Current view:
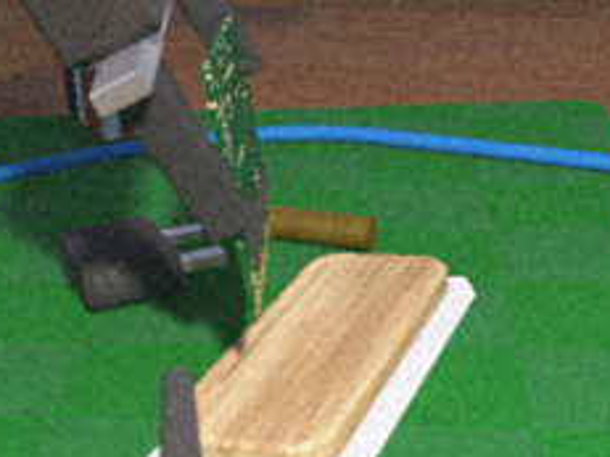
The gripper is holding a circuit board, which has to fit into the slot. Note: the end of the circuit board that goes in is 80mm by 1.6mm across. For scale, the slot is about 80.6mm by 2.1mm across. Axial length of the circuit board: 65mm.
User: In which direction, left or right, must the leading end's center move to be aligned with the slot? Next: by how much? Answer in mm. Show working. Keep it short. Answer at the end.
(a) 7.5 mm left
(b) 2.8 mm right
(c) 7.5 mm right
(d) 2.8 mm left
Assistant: Leading end at [263, 264], slot at [281, 314]
Gap along the axis ≈ 19.5 mm
Pushed straight in, it lands at [273, 327]
Its miss has a component of 9.6 px left
Scale that way ≈ 3.47 px/mm
Offset = 9.6 / 3.47 = 2.8 mm
Answer: b

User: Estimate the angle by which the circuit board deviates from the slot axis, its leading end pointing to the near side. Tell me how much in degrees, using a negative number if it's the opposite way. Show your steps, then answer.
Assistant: If it were straight, the circuit board would be seen about 68° from end-on
It's seen about 69° from end-on
Its tail end leans 69 - 68 = 1° to the far side, so its leading end points to the near side
Answer: 1

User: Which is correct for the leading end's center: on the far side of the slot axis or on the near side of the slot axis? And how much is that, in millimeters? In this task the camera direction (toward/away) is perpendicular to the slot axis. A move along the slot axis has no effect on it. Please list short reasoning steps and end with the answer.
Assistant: Leading end at [263, 264], slot at [281, 314]
Gap along the axis ≈ 19.5 mm
Pushed straight in, it lands at [273, 327]
Its miss has a component of 11.1 px to the near side
Scale that way ≈ 1.47 px/mm
Offset = 11.1 / 1.47 = 7.6 mm
Answer: 7.6 mm to the near side

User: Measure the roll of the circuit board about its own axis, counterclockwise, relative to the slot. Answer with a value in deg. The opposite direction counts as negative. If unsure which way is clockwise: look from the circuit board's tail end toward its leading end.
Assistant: 21

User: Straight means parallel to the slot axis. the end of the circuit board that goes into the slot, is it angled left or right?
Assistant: right

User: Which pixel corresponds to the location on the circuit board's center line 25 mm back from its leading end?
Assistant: [247, 179]

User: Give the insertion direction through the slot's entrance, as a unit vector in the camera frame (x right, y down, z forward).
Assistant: [0.17, 0.91, 0.37]

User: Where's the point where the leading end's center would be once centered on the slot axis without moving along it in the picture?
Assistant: [271, 253]
